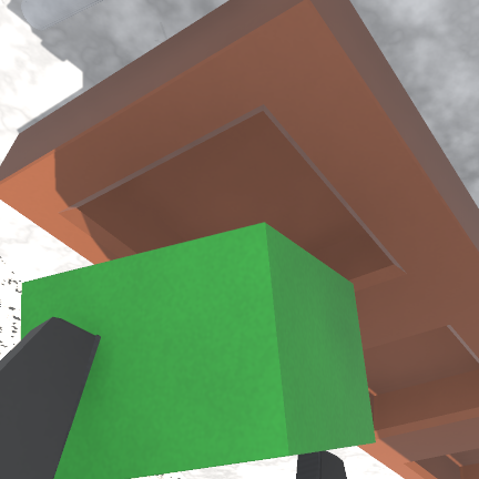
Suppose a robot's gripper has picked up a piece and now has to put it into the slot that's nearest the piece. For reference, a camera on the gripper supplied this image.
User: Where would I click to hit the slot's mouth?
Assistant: (241, 244)

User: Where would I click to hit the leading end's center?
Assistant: (209, 282)

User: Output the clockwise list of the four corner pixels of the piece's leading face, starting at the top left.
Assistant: (21, 282), (265, 221), (353, 283), (173, 321)

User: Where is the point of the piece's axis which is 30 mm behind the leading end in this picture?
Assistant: (222, 460)

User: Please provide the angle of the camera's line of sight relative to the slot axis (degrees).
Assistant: 50°

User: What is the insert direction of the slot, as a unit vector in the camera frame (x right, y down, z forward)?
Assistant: [0.02, -0.78, 0.63]

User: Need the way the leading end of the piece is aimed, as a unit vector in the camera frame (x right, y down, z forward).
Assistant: [-0.14, -0.95, 0.28]

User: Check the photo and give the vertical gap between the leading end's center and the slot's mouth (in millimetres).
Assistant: 15.4 mm

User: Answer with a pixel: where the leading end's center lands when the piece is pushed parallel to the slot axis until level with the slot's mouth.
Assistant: (222, 218)

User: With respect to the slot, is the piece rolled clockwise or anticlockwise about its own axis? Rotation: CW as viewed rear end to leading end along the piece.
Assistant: clockwise

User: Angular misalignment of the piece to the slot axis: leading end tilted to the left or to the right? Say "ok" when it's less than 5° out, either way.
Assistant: left

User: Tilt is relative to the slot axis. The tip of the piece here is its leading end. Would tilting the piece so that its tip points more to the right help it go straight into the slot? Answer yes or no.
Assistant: yes

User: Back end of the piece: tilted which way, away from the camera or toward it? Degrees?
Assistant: Away from the camera, 20°

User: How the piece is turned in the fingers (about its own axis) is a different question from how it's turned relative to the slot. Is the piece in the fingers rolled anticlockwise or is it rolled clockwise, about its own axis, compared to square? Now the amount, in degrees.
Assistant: clockwise, 21°

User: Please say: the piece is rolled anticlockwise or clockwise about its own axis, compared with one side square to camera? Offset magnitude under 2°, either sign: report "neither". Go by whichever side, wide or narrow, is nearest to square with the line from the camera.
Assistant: anticlockwise

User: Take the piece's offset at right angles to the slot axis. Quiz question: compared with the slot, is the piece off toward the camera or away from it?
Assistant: Toward it
